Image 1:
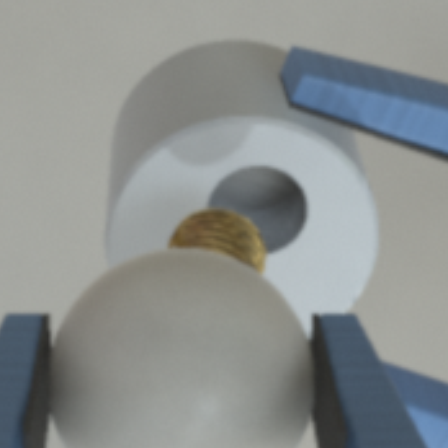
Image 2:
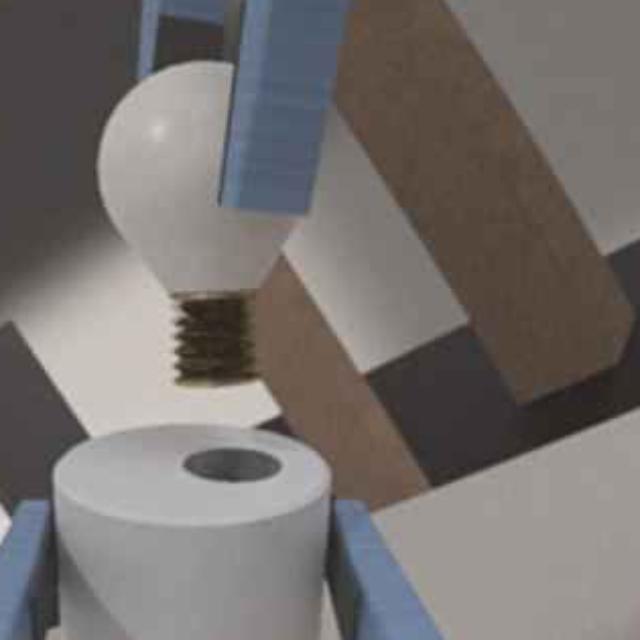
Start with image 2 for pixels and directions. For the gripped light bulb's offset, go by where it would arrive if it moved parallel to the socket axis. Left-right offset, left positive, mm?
2.5 mm
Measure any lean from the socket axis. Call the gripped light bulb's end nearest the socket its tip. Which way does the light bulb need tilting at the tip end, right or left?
Left
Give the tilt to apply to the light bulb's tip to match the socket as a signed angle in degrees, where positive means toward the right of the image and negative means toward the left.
-4°
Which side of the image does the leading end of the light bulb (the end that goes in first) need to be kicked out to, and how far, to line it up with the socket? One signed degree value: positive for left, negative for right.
4°
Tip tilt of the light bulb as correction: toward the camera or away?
As correction, the tip should be tilted 9° away from the camera.
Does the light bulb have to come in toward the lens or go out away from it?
in
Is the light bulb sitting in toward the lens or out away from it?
out
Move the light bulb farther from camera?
No
